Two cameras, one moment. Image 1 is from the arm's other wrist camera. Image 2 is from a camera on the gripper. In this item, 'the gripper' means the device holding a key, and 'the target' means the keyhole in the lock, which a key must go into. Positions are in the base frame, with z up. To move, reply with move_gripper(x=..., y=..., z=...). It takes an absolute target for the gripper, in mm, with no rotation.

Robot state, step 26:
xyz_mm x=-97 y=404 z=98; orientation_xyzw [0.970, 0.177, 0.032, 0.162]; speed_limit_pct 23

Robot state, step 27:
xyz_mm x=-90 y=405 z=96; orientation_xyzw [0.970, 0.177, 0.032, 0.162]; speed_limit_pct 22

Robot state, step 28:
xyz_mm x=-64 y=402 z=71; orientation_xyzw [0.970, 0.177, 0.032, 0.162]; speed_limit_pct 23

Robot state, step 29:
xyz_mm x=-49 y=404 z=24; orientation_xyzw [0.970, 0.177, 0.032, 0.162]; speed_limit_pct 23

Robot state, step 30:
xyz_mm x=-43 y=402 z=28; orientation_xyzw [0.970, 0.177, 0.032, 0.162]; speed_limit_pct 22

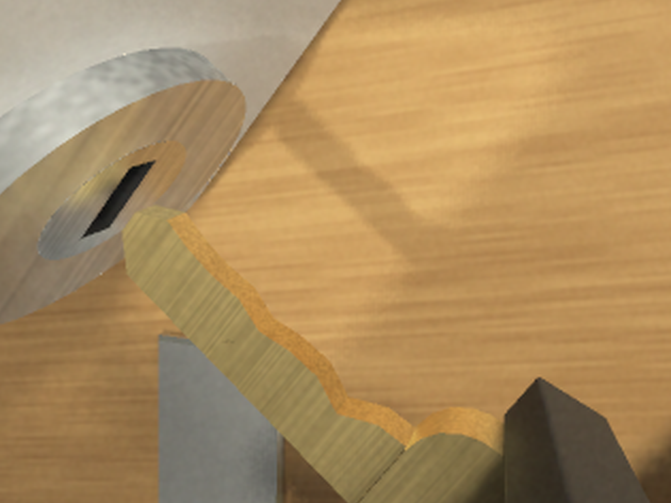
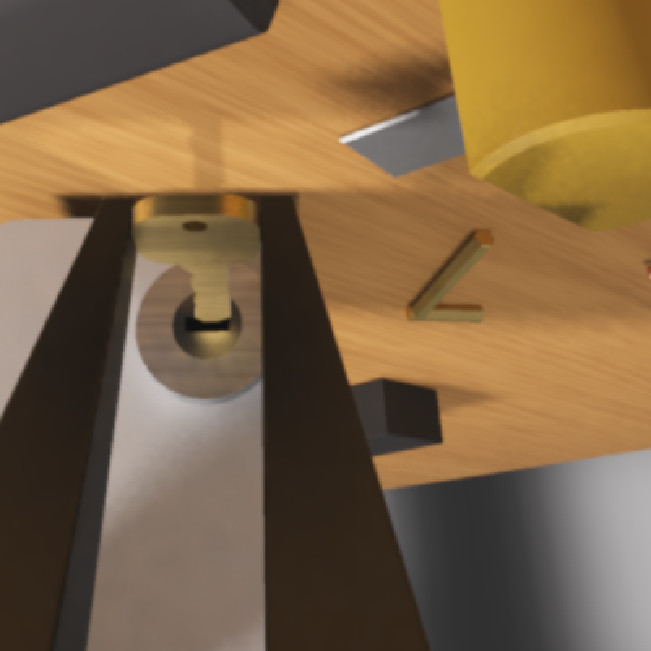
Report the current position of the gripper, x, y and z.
x=-43 y=402 z=28
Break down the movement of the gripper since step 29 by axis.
x=6 y=-2 z=4
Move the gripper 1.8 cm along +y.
move_gripper(x=-43, y=420, z=28)
